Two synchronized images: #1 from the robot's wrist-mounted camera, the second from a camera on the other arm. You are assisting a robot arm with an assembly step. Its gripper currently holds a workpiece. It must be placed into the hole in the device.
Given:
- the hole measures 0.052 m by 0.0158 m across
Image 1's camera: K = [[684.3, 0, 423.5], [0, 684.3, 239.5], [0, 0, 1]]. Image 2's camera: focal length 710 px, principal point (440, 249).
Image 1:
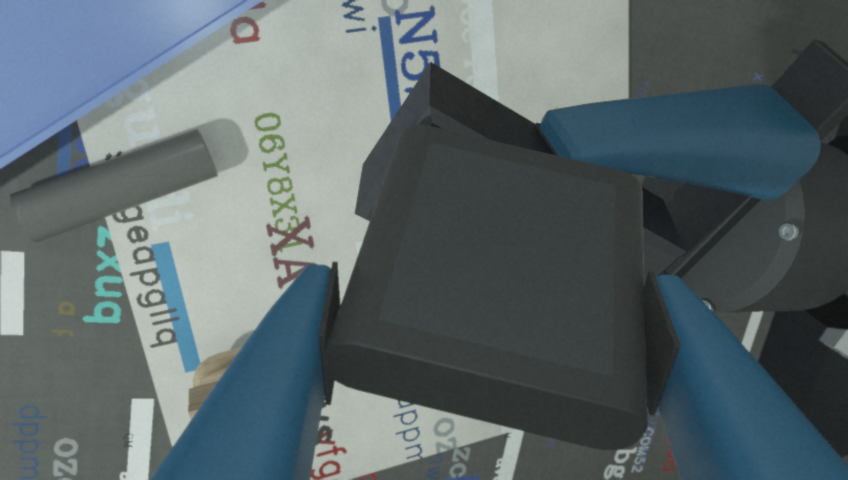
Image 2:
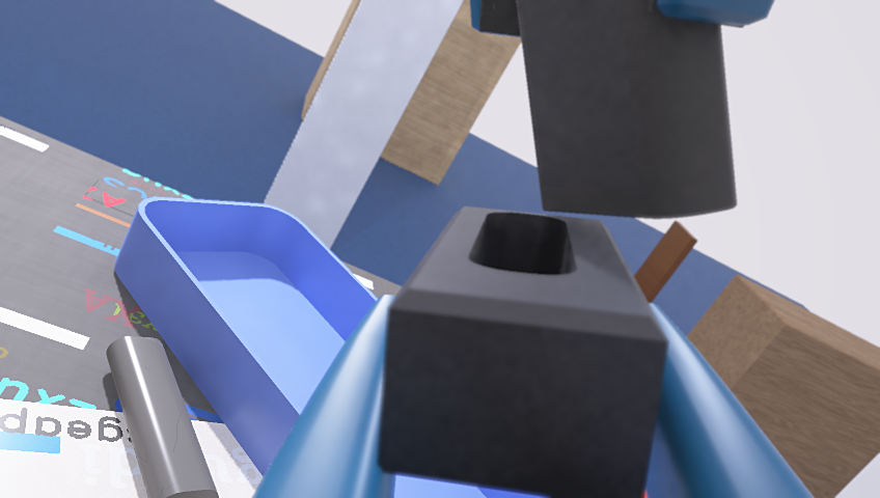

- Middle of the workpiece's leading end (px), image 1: (516, 173)
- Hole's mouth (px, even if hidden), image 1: (499, 230)
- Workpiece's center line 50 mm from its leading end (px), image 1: (483, 386)
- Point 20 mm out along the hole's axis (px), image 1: (505, 289)
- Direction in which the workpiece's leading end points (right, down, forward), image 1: [0.19, -0.73, 0.66]
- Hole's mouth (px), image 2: (524, 237)
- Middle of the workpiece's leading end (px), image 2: (624, 208)
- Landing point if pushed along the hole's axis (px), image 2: (620, 238)
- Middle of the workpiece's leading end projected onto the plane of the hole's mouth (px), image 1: (514, 158)
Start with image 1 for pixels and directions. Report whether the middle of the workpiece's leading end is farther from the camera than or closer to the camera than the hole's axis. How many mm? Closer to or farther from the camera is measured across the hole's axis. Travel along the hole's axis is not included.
Closer, 18.3 mm
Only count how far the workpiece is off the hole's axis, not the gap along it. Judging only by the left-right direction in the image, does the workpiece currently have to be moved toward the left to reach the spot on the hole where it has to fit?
Yes
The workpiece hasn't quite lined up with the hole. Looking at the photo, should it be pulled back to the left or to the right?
It should be pulled back to the left.
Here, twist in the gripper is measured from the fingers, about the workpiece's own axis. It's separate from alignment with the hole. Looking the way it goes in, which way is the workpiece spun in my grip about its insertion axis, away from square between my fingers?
Clockwise
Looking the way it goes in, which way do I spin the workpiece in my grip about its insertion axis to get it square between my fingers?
Counterclockwise
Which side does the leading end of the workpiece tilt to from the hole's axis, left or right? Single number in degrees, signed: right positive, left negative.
12
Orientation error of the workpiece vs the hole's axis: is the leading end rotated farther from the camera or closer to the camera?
Closer
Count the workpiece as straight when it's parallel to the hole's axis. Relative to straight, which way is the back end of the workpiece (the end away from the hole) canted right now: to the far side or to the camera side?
Far side
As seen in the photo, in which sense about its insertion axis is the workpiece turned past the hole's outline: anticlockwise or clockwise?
anticlockwise
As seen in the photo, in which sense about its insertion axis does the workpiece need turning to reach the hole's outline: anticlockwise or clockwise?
clockwise
